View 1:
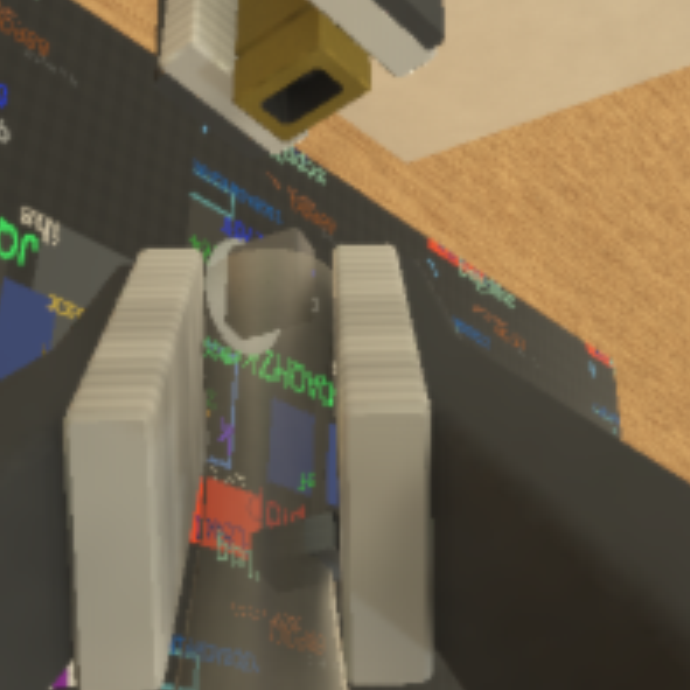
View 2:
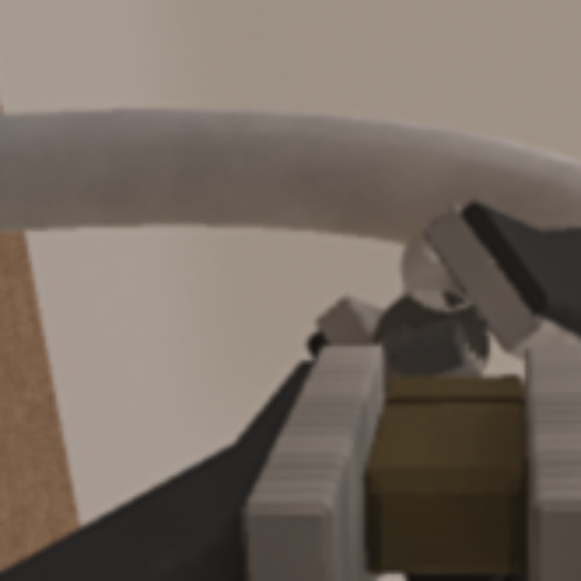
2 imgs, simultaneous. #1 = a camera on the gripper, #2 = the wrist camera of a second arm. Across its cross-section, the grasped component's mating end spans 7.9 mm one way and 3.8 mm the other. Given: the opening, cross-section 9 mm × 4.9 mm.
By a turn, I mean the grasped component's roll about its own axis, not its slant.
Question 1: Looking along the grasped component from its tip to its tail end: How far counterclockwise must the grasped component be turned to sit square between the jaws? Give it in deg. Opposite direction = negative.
23.3
